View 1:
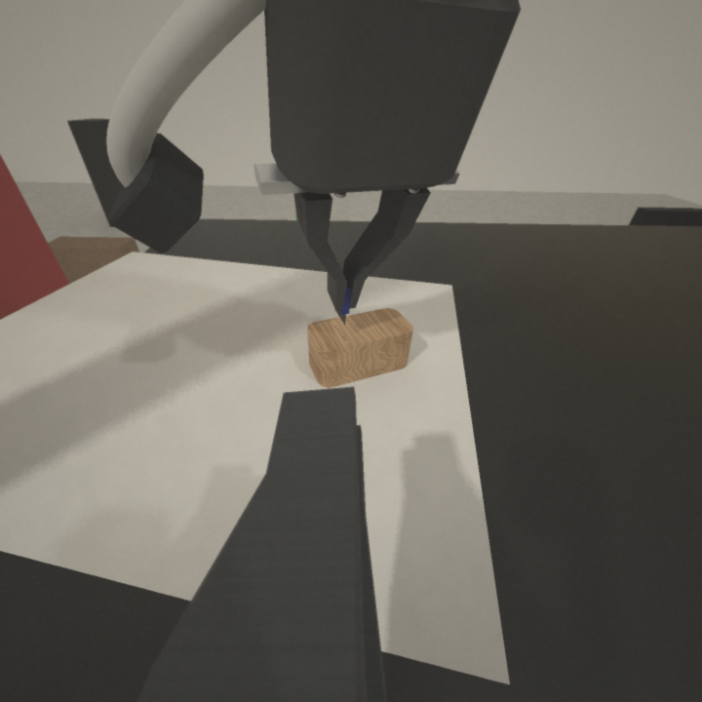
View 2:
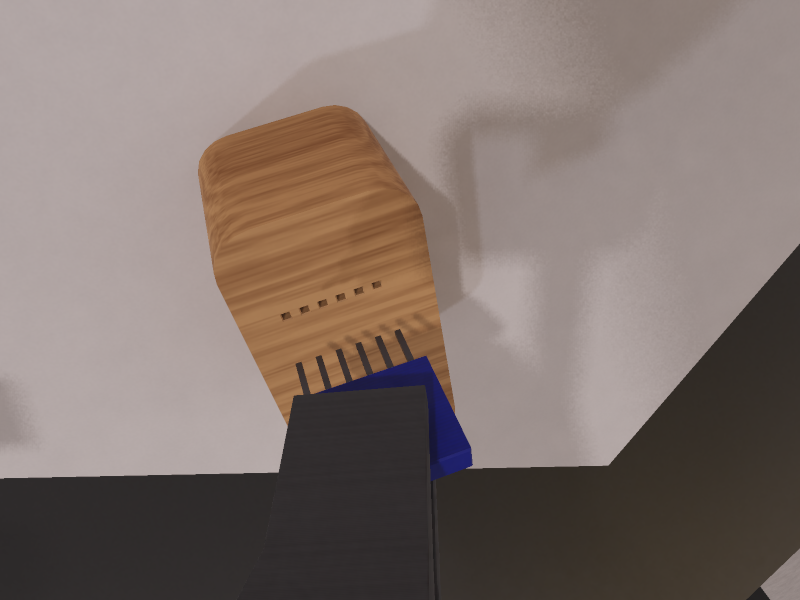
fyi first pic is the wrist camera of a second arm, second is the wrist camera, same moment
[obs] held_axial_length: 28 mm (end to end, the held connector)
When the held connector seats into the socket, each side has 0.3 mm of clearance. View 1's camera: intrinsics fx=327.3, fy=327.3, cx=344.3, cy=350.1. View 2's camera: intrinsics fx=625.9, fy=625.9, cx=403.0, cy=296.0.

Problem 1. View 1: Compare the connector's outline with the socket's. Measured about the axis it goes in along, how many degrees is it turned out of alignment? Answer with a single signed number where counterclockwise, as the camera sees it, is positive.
-2 degrees
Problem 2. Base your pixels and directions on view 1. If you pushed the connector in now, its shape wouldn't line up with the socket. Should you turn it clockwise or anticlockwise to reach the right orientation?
Turn it anticlockwise.
